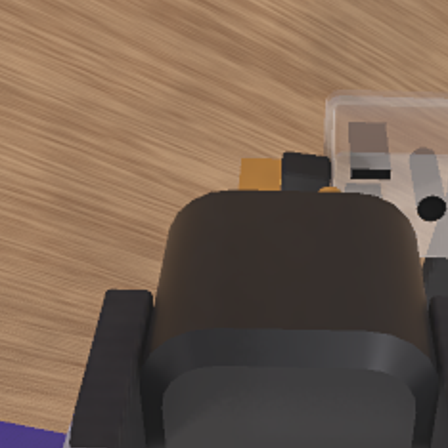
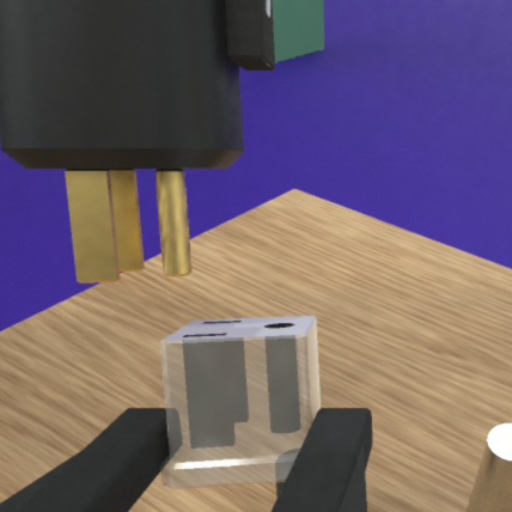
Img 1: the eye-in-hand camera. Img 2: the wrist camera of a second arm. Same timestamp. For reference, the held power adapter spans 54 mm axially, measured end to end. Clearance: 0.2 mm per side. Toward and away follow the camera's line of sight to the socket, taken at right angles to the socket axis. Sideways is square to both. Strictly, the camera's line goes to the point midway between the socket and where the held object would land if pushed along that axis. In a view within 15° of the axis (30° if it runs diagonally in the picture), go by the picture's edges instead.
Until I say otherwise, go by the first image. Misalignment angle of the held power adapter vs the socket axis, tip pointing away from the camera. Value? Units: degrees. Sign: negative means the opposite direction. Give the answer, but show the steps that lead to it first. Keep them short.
Tip at (293, 196)
50 mm back along its center line: (289, 414)
If it were straight, that would be at (283, 398)
The difference has a component of 16.3 px further from the camera
At about 6.21 px/mm, that's 16.3 / 6.21 = 2.6 mm
Its rear end leans asin(2.6 / 50) = 3° that way, so its tip points nearer to the camera
So: -3

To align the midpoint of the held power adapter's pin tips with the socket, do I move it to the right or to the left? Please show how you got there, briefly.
Tip at (293, 196), socket at (397, 207)
Gap along the axis ≈ 8.9 mm
Pushed straight in, it lands at (294, 171)
Its miss has a component of 101.3 px to the left
Scale that way ≈ 5.84 px/mm
Offset = 101.3 / 5.84 = 17.3 mm
So: right

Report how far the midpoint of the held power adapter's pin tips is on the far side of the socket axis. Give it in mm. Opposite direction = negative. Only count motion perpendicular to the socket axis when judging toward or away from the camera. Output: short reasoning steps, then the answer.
The first image: tip at (293, 196), socket at (397, 207)
The second image: tip at (143, 275), socket at (244, 327)
Let g be the gap along the axis, d the offset away from the first image's camera, and s the offset to the right in the first image
s ≈ -17.4 mm
In the first image it looks -4.1 mm out along the axis: 0.5 g + 0.86 d + 0.09 s = -4.1
In the second image it looks 10.3 mm out along the axis: 0.99 g - 0.16 d - 0.02 s = 10.3
Solving: g = 8.8 mm, d = -8.0 mm
So: -8.0
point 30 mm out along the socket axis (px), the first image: (410, 307)
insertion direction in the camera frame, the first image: [0.01, -0.60, 0.80]
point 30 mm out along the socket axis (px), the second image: (232, 149)
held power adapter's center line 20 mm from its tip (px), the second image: (133, 160)
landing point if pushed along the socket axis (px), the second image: (147, 325)
